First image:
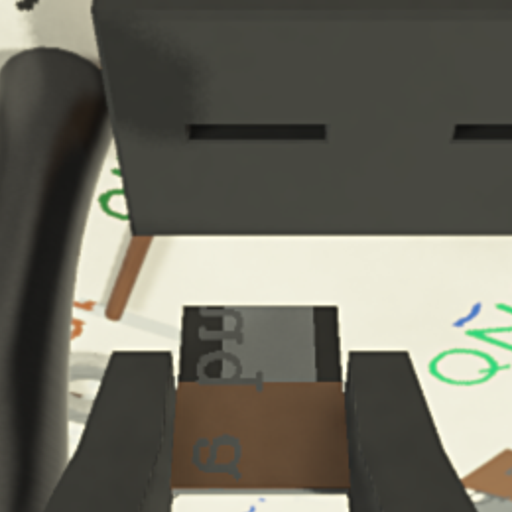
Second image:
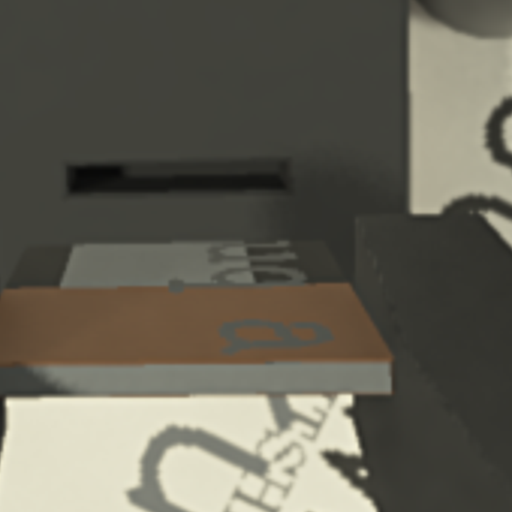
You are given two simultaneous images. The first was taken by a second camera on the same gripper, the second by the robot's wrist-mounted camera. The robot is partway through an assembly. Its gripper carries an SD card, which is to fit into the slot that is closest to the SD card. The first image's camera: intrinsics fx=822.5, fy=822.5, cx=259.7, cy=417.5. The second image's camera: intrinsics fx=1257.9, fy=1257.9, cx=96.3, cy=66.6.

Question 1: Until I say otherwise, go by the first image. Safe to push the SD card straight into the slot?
Yes. It's lined up and straight, so push it straight in.
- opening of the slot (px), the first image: (257, 133)
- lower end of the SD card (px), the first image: (260, 308)
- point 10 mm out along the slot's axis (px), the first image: (257, 170)
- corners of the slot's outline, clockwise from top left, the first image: (187, 126), (327, 126), (326, 141), (189, 141)
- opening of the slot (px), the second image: (176, 178)
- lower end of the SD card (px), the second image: (174, 255)
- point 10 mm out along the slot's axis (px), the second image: (177, 192)
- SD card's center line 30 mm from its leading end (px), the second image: (177, 368)
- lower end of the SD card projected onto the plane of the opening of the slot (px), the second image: (172, 176)
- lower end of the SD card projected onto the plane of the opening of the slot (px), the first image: (260, 134)
